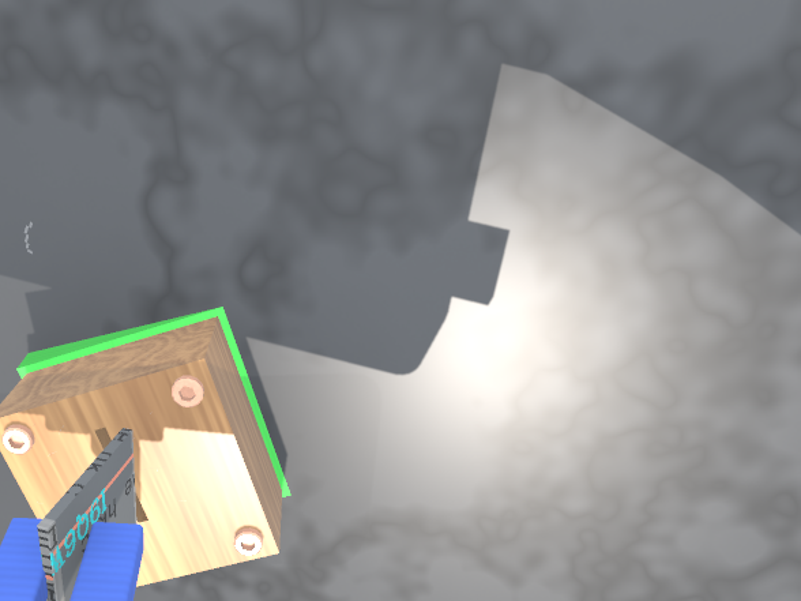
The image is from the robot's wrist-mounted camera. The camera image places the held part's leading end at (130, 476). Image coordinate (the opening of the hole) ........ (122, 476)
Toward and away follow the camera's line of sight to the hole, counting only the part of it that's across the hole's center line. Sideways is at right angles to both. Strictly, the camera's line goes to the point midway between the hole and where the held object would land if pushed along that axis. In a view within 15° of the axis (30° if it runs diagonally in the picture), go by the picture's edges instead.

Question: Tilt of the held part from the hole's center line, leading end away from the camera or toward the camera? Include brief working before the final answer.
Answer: Leading end at (130, 476)
30 mm back along its center line: (55, 573)
If it were straight, that would be at (93, 568)
The difference has a component of 21.8 px away from the camera
At about 4.53 px/mm, that's 21.8 / 4.53 = 4.8 mm
Its back end leans asin(4.8 / 30) = 9° that way, so its leading end points toward the camera
So: Toward

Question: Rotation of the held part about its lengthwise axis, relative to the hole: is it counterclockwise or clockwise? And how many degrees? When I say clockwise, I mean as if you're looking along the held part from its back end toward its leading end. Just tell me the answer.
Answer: Clockwise, 22°

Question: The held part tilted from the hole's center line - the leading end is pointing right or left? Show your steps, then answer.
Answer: Leading end at (130, 476)
30 mm back along its center line: (55, 573)
If it were straight, that would be at (93, 568)
The difference has a component of 33.6 px left
At about 5.89 px/mm, that's 33.6 / 5.89 = 5.7 mm
Its back end leans asin(5.7 / 30) = 11° that way, so its leading end points right
So: Right

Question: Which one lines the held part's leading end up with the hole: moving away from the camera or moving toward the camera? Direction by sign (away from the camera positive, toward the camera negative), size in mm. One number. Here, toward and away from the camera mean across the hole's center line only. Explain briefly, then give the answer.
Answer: Leading end at (130, 476), hole at (122, 476)
Gap along the axis ≈ 5.9 mm
Pushed straight in, it lands at (136, 462)
Its miss has a component of 18.2 px toward the camera
Scale that way ≈ 3.92 px/mm
Offset = 18.2 / 3.92 = 4.6 mm
So: 4.6

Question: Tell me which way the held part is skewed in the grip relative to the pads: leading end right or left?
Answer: Right

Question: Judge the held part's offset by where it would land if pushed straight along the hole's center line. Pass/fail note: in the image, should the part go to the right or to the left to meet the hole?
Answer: To the left

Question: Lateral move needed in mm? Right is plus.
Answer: -1.6 mm

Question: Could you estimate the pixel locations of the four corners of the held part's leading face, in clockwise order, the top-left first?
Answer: (123, 427), (133, 429), (137, 522), (128, 520)

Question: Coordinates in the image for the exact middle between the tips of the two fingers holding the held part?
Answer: (79, 533)

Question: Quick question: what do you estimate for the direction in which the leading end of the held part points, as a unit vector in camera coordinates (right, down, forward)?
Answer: [0.29, -0.48, 0.83]

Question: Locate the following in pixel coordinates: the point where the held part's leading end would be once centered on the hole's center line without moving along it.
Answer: (116, 491)
